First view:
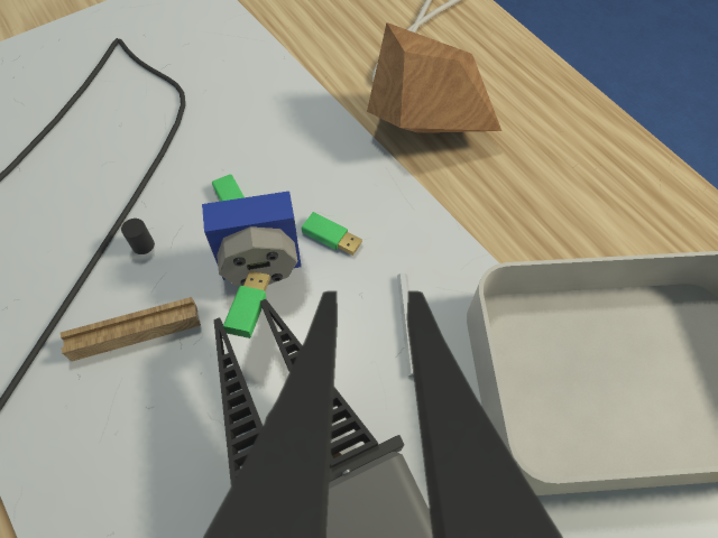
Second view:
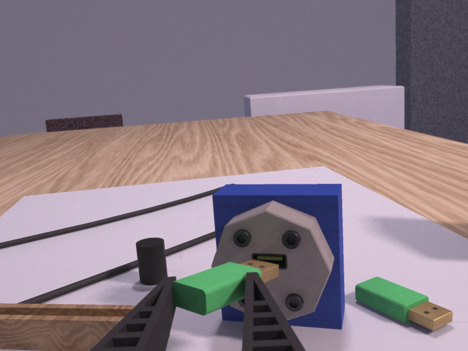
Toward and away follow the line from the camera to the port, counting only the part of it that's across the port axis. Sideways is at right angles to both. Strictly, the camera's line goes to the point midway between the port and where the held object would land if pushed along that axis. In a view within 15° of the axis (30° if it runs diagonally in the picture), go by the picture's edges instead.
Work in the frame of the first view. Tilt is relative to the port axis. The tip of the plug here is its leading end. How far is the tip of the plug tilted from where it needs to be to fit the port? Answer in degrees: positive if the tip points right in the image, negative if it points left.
+25°
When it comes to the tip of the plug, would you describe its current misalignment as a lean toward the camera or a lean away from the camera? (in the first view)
Away
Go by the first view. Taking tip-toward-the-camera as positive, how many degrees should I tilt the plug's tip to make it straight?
5 degrees
